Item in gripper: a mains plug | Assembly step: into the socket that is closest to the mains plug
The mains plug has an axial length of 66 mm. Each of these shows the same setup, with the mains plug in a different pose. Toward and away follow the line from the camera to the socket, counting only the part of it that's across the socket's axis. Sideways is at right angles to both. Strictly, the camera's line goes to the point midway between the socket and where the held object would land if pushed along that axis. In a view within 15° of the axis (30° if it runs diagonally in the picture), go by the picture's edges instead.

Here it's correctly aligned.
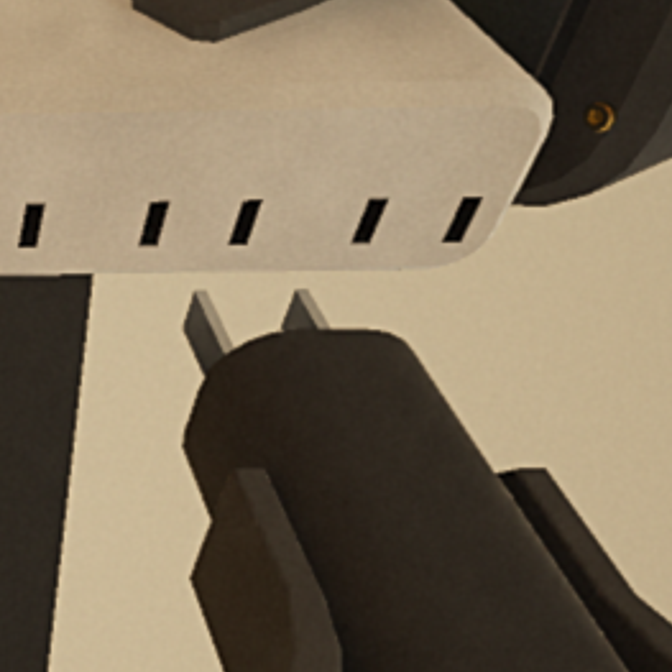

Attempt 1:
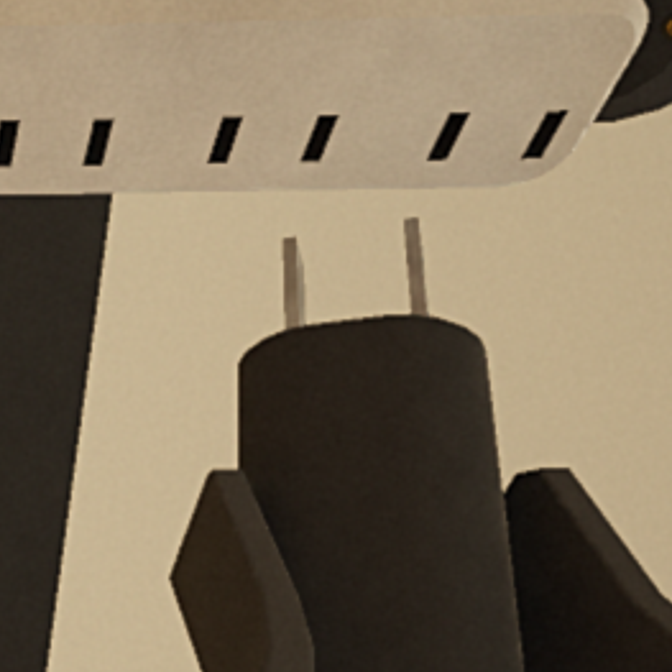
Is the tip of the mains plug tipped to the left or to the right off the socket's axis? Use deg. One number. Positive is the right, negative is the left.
18
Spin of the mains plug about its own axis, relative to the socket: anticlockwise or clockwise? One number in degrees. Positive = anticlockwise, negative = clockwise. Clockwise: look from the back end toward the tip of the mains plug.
28
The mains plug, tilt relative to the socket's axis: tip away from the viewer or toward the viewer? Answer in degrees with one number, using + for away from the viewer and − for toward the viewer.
-5
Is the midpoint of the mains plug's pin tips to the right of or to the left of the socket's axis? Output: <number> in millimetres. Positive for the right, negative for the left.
2.1

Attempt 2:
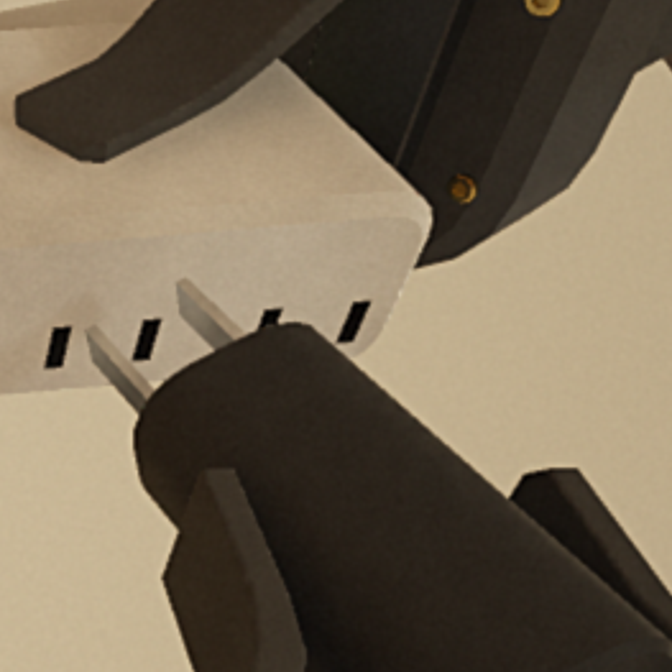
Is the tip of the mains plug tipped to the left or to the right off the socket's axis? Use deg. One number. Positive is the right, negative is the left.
-9
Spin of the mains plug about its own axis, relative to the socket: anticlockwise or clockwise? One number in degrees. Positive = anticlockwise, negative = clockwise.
21
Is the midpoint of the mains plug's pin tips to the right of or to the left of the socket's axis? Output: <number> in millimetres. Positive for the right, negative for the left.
5.4

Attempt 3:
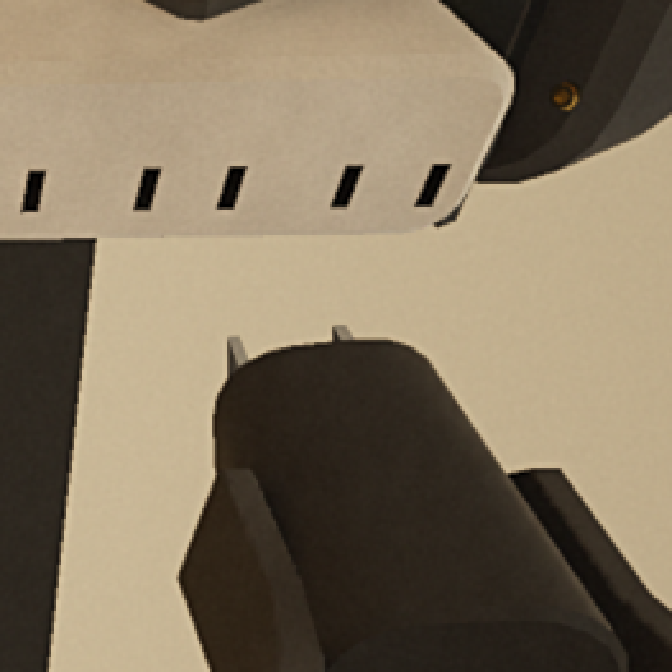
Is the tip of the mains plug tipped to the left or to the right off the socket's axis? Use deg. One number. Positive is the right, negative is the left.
2
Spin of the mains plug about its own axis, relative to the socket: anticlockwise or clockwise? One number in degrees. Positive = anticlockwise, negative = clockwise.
13
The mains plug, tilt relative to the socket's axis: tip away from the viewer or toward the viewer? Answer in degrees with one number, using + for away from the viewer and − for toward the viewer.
13
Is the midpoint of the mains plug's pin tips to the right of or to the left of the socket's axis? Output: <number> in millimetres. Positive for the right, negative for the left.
0.8

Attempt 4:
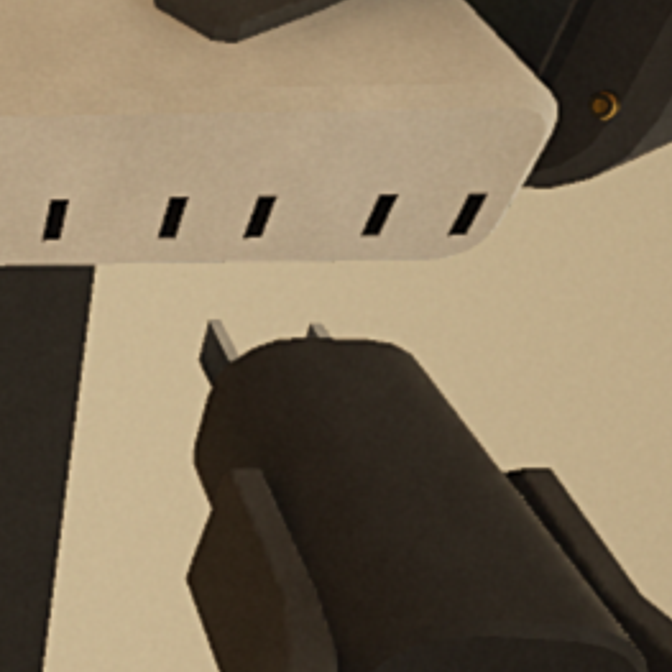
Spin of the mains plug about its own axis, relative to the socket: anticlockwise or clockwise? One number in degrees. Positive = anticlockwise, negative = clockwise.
0
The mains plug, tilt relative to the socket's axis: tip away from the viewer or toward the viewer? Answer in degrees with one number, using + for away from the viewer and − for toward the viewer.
11
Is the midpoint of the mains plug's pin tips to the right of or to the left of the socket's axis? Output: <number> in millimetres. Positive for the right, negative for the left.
-1.9

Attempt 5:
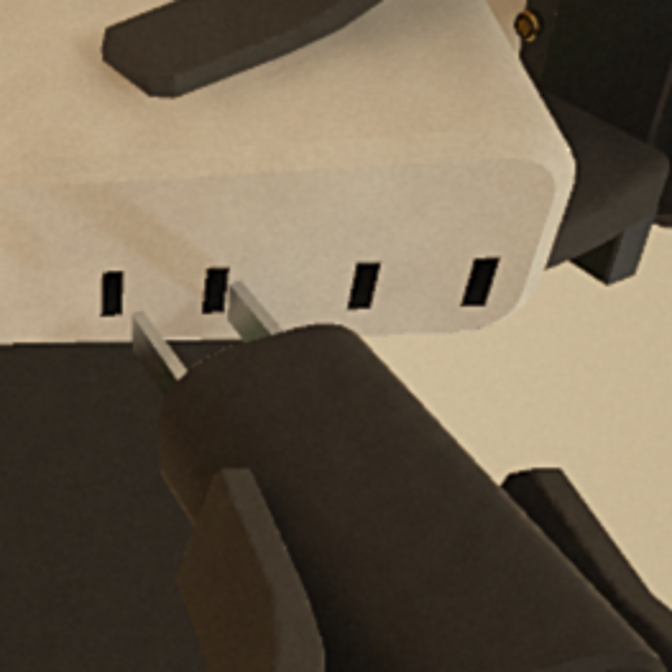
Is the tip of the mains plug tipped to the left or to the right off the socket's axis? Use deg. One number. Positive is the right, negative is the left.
-20
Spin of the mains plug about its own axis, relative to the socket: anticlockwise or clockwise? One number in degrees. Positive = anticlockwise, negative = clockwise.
4
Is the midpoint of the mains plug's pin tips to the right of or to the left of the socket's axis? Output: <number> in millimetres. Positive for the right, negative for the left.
2.3

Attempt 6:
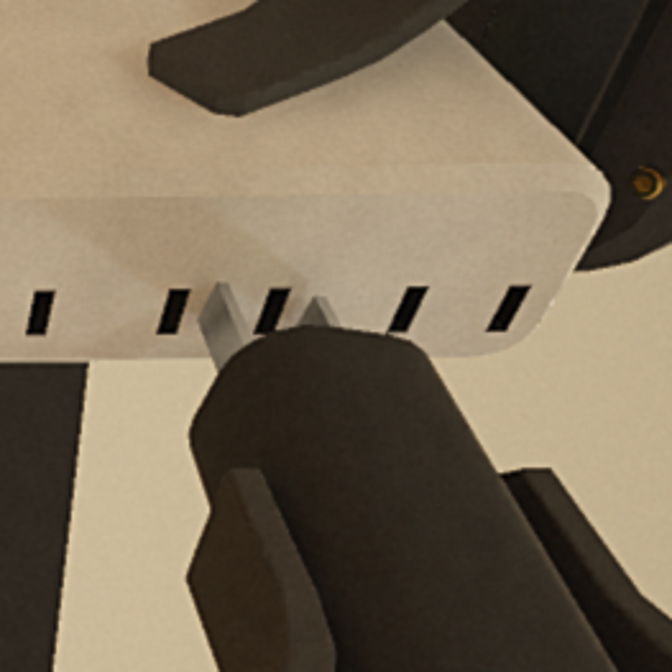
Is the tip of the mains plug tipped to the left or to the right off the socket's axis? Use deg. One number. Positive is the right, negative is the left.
2
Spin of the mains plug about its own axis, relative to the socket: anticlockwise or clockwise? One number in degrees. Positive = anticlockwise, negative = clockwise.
-9
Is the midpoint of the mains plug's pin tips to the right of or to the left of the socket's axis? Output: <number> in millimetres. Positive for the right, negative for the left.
4.2
